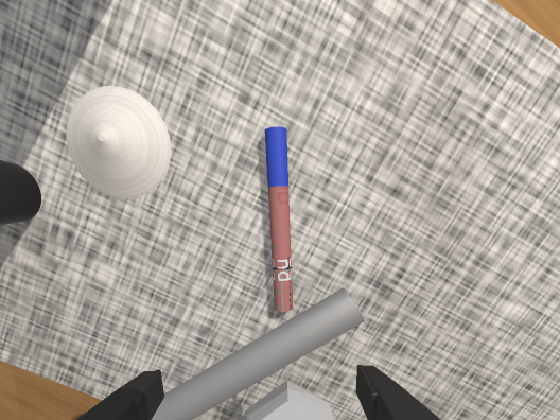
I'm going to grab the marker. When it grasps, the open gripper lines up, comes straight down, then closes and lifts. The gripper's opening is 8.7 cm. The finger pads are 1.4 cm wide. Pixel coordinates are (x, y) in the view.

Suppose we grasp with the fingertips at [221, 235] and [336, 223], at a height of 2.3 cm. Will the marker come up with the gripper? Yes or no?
No
